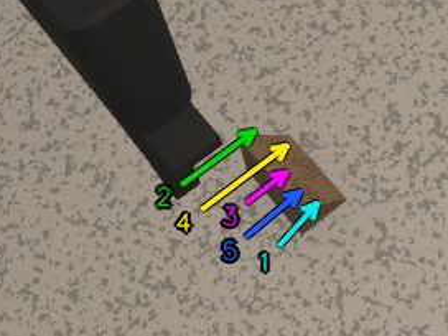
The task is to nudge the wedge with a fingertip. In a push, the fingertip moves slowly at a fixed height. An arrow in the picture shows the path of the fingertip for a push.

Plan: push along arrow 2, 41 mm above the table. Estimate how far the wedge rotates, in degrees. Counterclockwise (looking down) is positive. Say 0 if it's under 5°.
-25

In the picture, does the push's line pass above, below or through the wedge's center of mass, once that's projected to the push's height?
Above it

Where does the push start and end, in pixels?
From [182, 183] to [253, 131]
